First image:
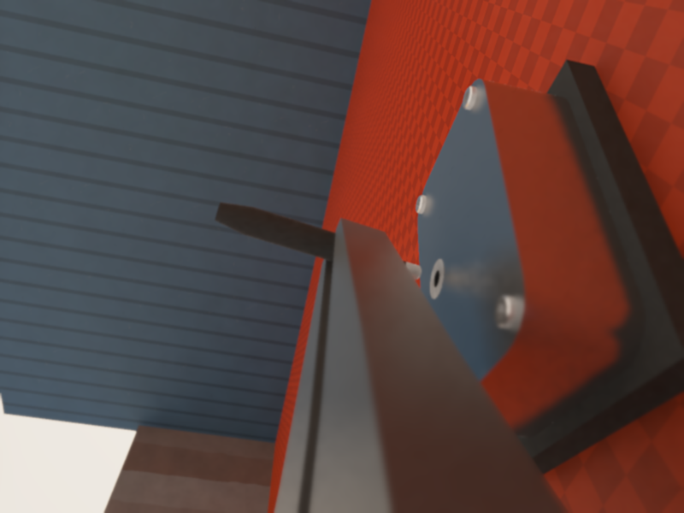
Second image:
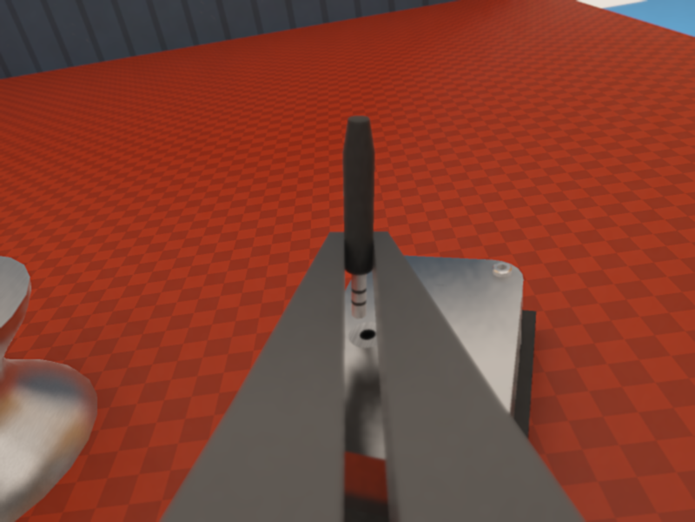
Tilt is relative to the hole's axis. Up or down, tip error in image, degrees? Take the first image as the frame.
Down 6.9°
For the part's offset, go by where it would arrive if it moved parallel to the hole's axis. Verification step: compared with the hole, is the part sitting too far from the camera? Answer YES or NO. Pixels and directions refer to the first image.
YES
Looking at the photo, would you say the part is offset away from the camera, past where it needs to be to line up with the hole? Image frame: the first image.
Yes
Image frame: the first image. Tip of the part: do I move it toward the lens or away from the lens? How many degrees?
Toward the lens, 3.8°
